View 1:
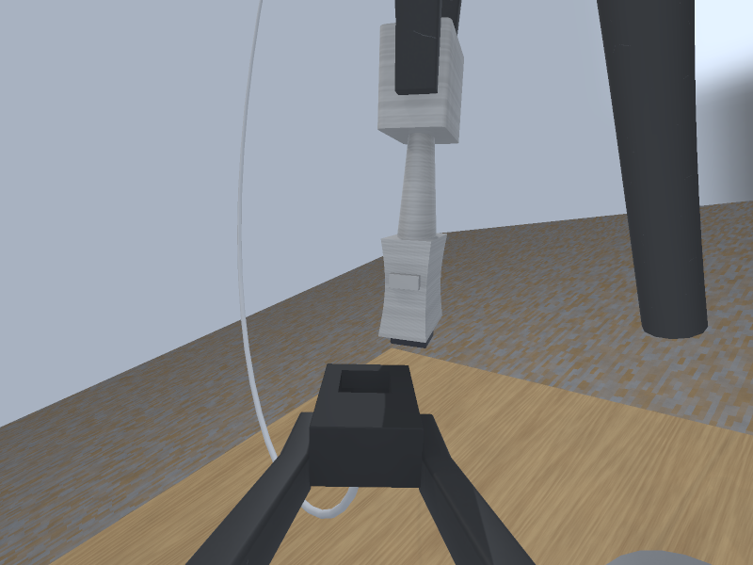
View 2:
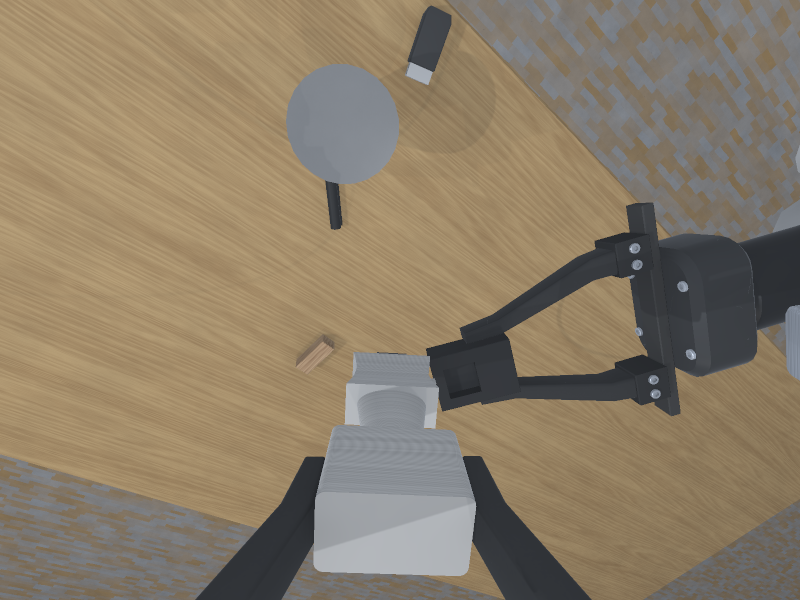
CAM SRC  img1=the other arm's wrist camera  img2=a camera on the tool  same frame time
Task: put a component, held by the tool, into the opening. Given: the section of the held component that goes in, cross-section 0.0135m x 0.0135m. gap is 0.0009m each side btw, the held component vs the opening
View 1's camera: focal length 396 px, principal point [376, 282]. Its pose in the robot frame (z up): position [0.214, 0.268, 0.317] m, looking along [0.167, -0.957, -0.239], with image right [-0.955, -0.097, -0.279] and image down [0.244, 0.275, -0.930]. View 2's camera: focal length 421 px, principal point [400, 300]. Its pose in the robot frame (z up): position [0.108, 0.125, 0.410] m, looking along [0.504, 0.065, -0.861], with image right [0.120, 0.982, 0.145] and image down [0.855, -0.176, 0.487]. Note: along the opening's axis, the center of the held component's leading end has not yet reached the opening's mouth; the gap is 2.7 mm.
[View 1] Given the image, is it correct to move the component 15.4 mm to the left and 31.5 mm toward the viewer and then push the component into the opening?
No. Turn the component 19° anticlockwise, as seen from its rear end. Then make that move, and push it straight in.
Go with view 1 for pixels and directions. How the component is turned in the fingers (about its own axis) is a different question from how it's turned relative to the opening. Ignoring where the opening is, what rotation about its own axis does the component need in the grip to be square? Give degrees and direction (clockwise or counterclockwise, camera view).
3° counterclockwise
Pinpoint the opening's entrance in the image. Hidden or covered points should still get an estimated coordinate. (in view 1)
[365, 380]
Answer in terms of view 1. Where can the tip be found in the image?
[412, 340]
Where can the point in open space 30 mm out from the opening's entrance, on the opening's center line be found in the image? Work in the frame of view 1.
[367, 284]
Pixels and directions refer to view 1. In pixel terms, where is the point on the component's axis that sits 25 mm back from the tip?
[415, 275]
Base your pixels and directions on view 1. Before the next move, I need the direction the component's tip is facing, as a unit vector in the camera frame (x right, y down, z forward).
[-0.03, 0.98, 0.20]
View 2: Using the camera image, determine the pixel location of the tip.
[390, 366]
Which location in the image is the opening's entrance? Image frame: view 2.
[462, 380]
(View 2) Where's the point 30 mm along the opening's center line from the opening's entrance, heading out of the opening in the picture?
[474, 411]
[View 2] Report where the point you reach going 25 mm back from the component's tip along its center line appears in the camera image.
[391, 389]
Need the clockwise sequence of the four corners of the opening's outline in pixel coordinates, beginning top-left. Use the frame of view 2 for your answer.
[442, 370], [474, 362], [481, 391], [450, 399]
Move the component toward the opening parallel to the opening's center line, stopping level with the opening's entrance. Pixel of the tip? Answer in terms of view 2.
[390, 364]
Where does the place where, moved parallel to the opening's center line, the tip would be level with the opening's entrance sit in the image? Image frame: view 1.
[412, 347]
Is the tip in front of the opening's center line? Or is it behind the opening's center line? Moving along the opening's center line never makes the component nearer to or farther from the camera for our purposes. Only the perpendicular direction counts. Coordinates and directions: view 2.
in front
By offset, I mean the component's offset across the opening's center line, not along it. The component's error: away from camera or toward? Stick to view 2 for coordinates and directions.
Toward the camera.
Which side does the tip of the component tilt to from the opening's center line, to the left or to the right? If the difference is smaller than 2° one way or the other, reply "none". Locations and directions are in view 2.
none
